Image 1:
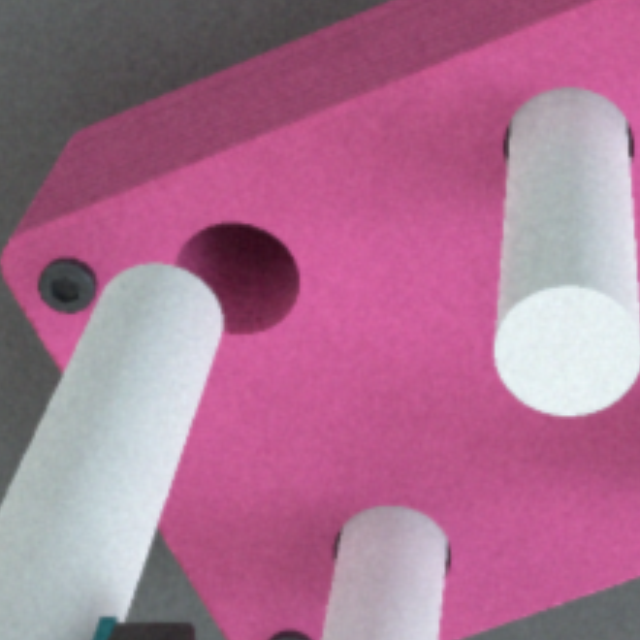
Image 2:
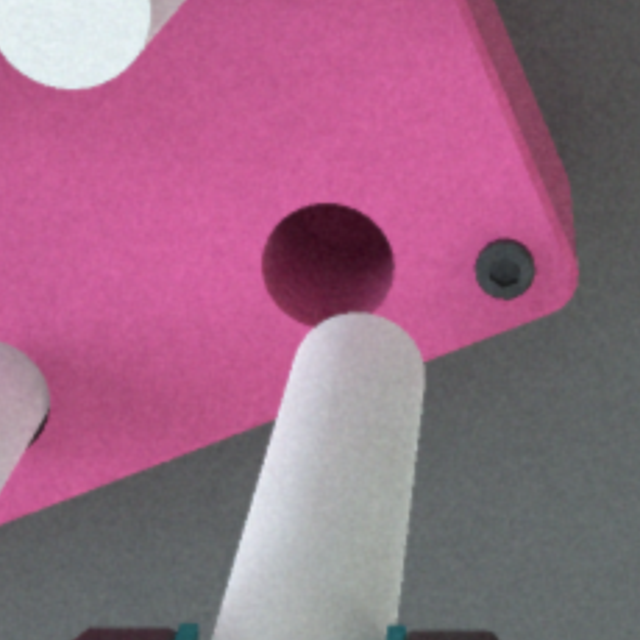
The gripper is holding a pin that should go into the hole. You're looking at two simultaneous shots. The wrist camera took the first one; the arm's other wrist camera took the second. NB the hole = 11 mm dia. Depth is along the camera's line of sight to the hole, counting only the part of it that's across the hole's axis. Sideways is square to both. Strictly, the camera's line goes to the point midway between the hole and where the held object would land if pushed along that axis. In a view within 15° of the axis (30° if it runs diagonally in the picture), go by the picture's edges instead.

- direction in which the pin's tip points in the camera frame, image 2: [0.00, -0.21, 0.98]
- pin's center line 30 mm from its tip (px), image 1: (69, 541)
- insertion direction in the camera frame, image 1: [0.02, -0.40, 0.92]

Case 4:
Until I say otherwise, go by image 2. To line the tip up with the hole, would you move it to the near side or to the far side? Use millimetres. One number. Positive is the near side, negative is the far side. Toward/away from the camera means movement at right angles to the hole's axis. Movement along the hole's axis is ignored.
2.7

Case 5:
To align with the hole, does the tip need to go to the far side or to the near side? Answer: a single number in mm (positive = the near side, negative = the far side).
2.7
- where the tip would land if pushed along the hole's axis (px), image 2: (372, 308)
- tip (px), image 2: (358, 375)
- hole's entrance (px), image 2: (328, 266)

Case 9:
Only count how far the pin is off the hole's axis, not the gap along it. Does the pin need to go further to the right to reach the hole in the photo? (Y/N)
N
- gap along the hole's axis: 13.7 mm
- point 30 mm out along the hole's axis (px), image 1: (171, 471)

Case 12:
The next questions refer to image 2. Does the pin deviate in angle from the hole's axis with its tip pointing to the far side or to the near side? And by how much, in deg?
0 degrees
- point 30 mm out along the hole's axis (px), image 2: (283, 422)
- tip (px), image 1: (159, 319)
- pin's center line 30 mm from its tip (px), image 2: (317, 578)
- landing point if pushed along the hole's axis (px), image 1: (191, 242)
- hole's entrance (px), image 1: (236, 279)

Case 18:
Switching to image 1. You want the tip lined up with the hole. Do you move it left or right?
right

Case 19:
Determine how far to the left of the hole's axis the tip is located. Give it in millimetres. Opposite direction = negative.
4.8

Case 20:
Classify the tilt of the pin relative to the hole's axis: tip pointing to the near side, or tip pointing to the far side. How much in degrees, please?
0 degrees
